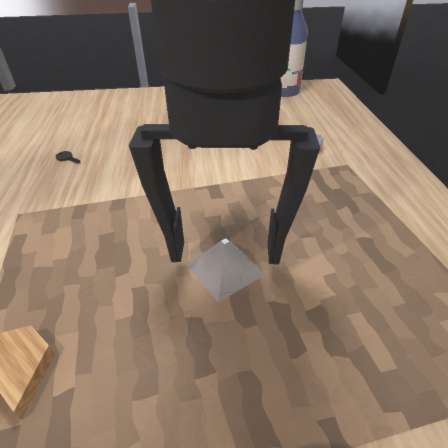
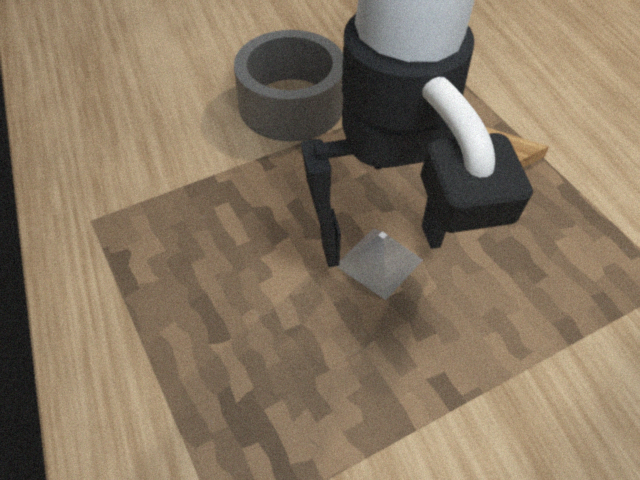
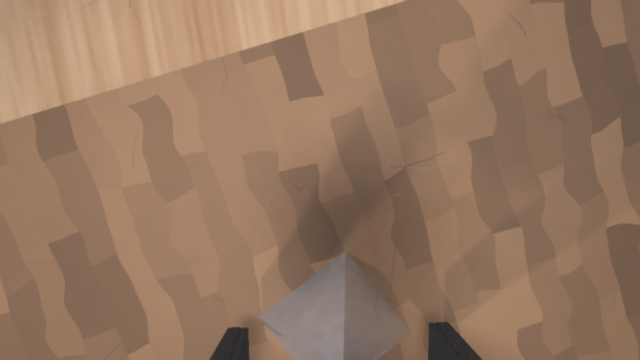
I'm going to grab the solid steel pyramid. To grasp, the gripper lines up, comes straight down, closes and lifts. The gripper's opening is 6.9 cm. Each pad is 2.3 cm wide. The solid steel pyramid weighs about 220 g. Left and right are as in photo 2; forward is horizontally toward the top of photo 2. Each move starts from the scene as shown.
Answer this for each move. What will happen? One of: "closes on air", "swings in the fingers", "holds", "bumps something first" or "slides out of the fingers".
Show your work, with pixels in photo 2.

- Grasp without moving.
Open fingertips: [335, 253] and [425, 237]
Their height above the table: 2.1 cm
Way in: clear.
The fingers overlap it by 1.3 cm from their tips.
They meet a corner or a slope.
That's too steep for friction to hold.
Answer: slides out of the fingers

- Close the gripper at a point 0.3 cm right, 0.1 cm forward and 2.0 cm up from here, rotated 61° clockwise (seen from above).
Open fingertips: [354, 200] and [422, 256]
Their height above the table: 4.0 cm
Way in: clear.
Between the pads: nothing. They close 0.7 cm short of it.
Answer: closes on air
